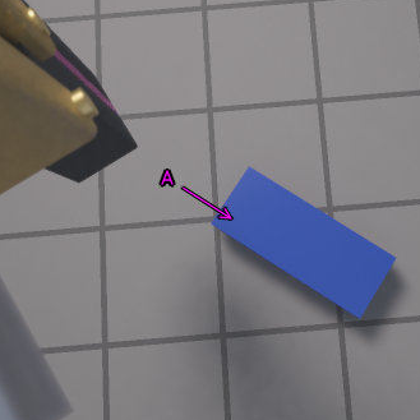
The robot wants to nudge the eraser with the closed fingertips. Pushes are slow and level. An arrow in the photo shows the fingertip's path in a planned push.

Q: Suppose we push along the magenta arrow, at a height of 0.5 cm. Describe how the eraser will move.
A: It slides along with almost no turn.
